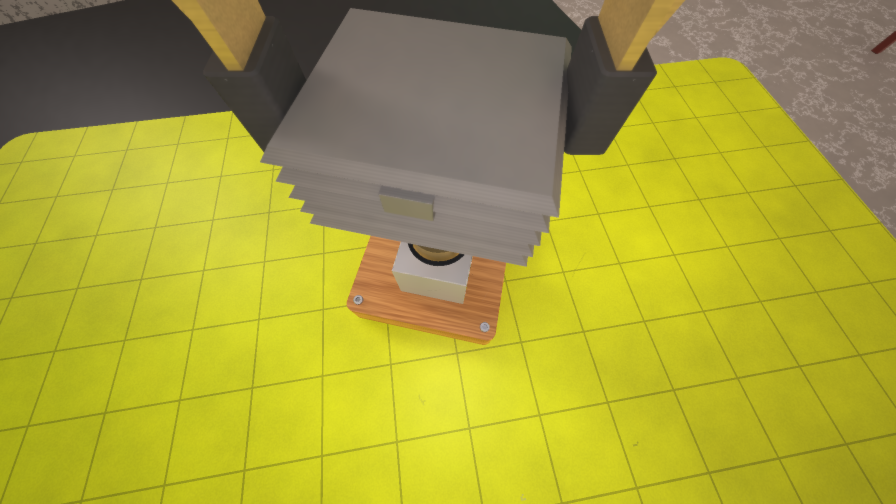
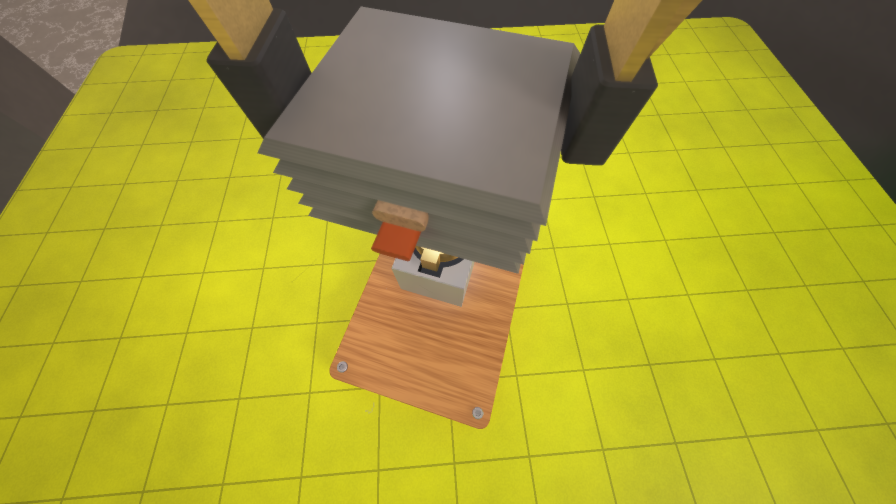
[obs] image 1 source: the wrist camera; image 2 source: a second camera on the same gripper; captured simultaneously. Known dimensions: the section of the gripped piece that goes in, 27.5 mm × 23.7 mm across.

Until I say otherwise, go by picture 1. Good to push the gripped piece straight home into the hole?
Yes. It's lined up and straight, so push it straight in.
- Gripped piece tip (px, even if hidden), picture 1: (439, 236)
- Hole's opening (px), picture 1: (439, 236)
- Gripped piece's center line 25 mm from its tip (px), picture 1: (437, 202)
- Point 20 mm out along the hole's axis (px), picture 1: (437, 210)
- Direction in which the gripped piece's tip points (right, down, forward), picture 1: [-0.01, 0.41, 0.91]
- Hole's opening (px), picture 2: (441, 237)
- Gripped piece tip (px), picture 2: (441, 237)
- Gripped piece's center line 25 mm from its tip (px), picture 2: (439, 203)
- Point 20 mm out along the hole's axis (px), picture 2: (440, 212)
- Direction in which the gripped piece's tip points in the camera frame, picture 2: [0.01, 0.42, 0.91]
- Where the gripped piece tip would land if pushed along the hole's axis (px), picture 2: (441, 237)
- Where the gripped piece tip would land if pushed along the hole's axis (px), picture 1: (439, 236)
